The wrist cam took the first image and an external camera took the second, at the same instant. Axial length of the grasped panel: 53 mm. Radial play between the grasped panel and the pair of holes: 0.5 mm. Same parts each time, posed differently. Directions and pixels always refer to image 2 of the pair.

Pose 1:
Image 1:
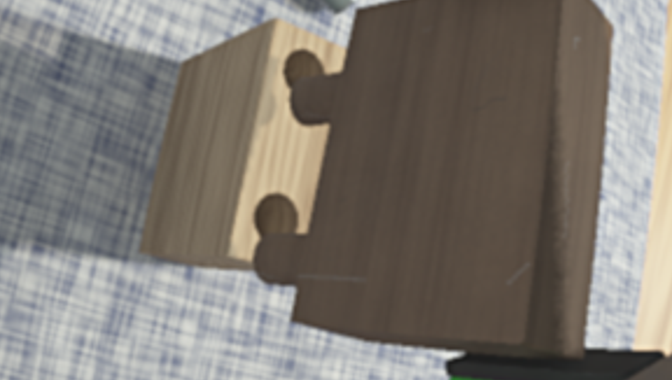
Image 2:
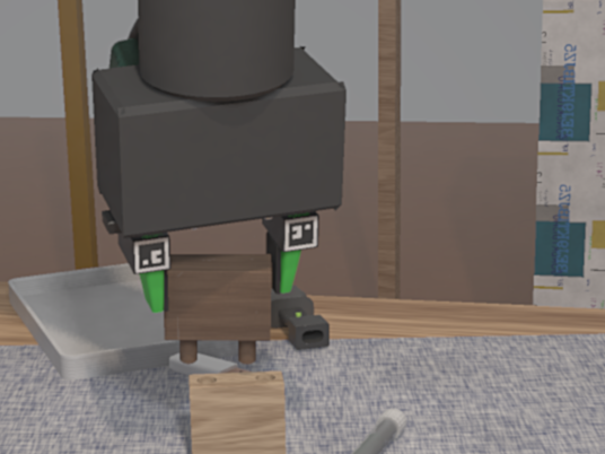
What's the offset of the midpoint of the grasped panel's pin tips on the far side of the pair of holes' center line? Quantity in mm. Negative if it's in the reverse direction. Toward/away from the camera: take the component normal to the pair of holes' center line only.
4

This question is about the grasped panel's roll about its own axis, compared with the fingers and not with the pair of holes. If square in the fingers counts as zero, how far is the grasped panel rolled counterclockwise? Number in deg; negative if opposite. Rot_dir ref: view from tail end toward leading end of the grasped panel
-18

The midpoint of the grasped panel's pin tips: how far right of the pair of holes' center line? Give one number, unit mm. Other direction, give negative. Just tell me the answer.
-8

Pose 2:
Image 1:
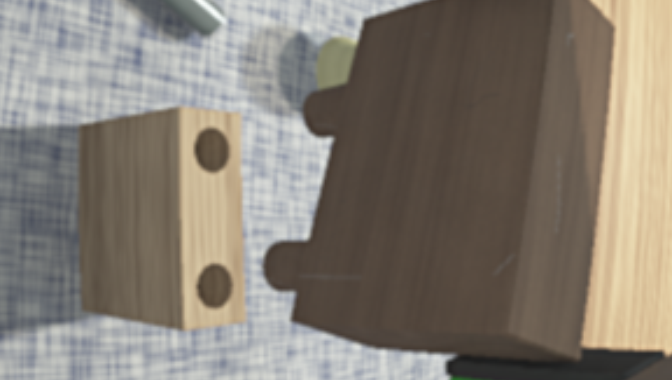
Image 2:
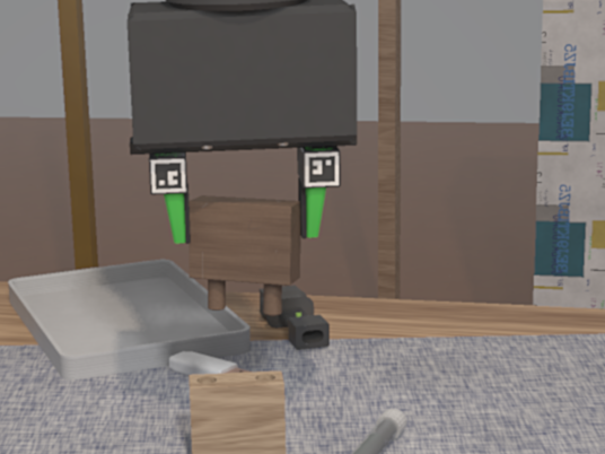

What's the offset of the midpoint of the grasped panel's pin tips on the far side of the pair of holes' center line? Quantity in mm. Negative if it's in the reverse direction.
6

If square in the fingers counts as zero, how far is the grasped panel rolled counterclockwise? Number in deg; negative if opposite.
-21

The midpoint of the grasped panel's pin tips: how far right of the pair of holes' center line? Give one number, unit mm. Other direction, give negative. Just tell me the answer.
5

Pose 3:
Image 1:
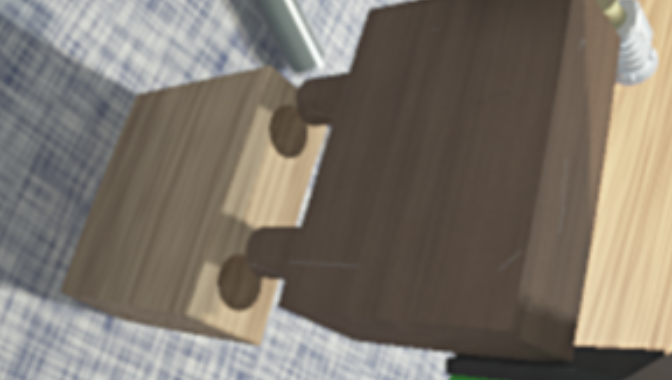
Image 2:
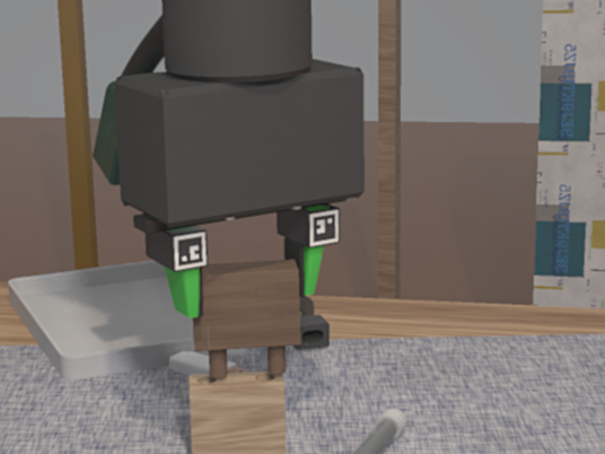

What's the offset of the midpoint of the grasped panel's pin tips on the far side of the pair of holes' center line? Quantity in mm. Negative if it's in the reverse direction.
0

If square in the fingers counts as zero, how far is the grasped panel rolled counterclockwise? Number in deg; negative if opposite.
-24

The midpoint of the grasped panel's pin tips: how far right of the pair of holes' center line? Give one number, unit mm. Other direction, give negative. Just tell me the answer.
6

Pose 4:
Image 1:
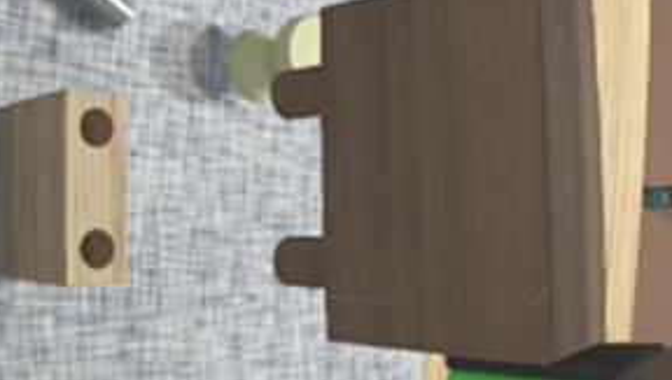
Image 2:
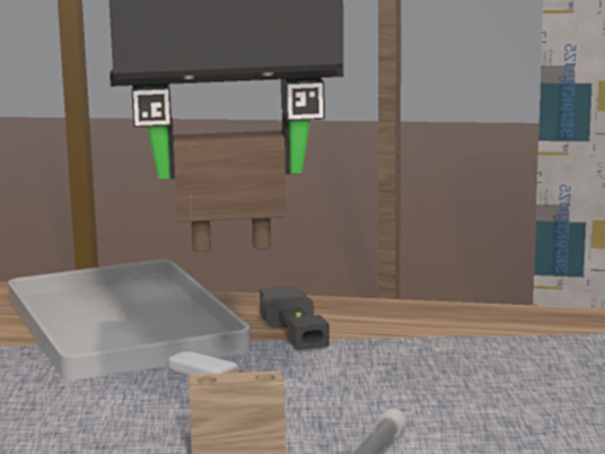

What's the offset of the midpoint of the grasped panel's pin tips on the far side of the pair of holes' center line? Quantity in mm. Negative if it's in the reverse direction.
0

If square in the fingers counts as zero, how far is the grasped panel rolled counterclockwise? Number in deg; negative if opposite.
0

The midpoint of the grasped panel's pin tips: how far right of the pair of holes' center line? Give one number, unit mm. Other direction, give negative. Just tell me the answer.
0

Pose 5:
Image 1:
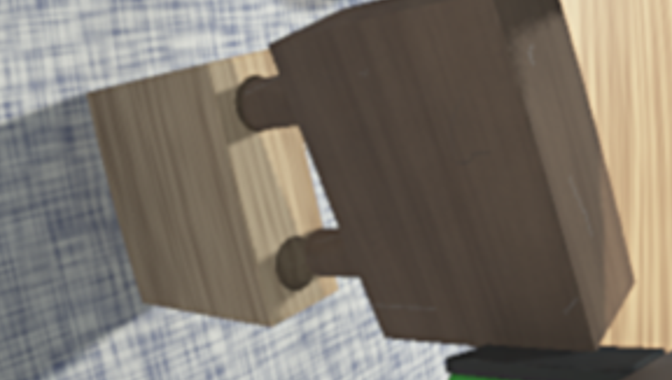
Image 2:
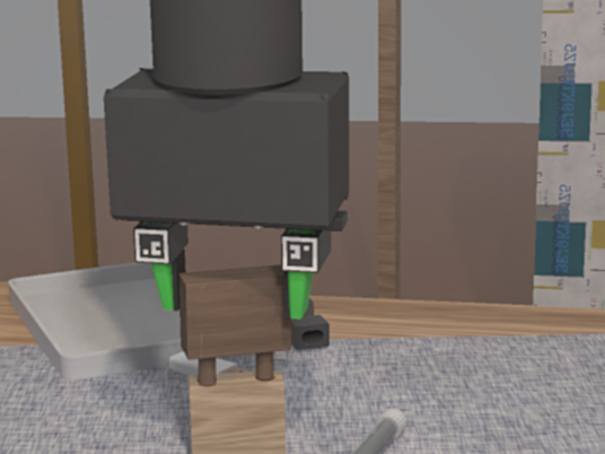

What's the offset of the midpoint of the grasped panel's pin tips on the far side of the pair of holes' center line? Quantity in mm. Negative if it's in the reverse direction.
-3

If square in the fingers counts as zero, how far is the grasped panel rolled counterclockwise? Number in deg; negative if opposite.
28

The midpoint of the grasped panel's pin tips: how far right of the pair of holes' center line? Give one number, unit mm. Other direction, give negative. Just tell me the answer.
0

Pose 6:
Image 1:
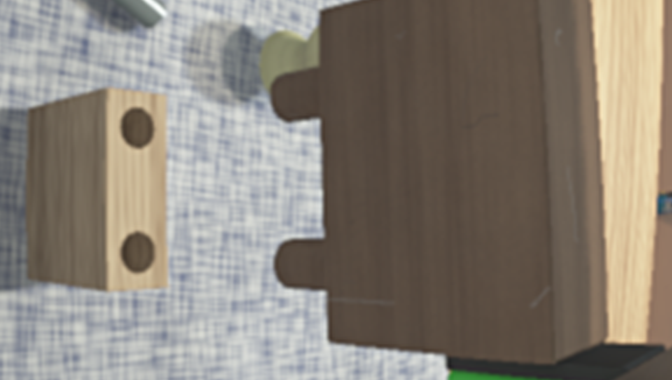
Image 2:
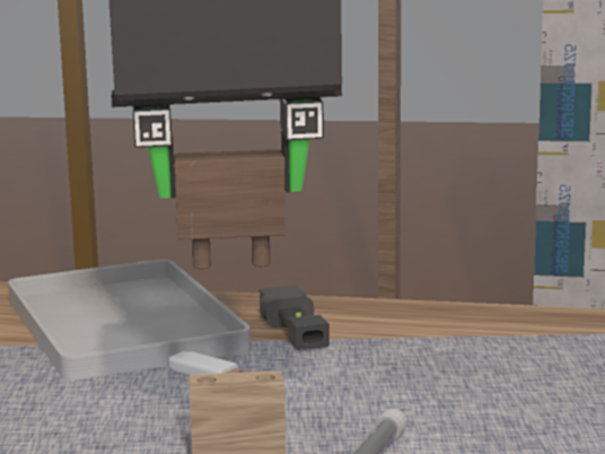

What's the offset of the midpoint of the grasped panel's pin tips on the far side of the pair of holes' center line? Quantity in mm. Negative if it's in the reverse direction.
5

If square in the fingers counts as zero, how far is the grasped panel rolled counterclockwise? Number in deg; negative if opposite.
0

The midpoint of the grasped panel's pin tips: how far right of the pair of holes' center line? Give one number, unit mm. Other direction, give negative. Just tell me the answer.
0
